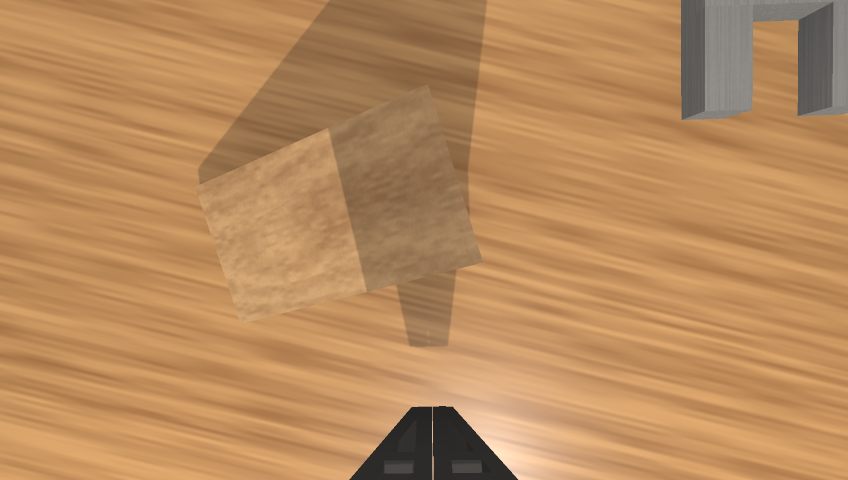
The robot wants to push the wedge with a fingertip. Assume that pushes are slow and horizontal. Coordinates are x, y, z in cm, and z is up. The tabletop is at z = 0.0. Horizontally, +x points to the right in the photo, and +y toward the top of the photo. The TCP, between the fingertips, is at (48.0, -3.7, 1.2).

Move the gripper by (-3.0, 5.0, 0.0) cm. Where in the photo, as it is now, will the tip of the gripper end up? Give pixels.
(312, 226)

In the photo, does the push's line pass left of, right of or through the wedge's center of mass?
Left of it

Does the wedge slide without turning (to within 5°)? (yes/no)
no
